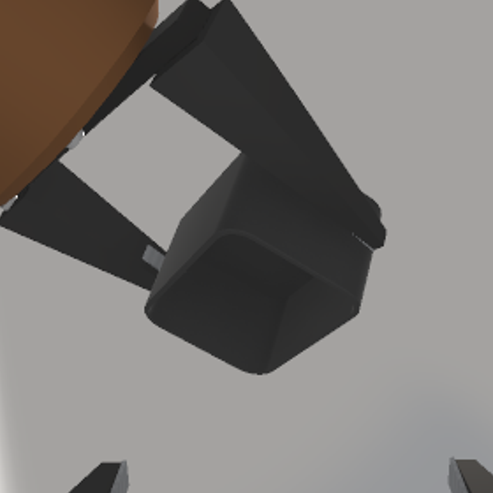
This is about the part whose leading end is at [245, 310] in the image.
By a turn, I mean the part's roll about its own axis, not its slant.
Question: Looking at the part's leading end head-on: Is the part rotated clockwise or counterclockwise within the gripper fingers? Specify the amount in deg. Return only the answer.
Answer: 11° counterclockwise
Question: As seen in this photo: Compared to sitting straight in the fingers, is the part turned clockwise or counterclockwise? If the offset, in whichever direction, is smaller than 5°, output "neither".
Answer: Counterclockwise
